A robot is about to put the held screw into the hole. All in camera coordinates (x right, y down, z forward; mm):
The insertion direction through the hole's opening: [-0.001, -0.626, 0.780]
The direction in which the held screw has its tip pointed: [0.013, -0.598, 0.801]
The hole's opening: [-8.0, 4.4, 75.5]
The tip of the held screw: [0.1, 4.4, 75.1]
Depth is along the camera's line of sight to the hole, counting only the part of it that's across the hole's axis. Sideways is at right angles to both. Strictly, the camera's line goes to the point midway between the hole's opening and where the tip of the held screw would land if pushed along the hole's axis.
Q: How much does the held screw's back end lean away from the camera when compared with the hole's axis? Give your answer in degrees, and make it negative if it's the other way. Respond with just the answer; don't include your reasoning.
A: -2

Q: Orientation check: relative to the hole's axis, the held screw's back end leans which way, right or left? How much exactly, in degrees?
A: 1° left

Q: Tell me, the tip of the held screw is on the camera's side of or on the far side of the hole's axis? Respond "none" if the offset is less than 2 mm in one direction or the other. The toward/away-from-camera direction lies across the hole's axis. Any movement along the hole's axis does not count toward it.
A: none

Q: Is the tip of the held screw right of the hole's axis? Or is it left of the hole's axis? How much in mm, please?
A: 8.0 mm right
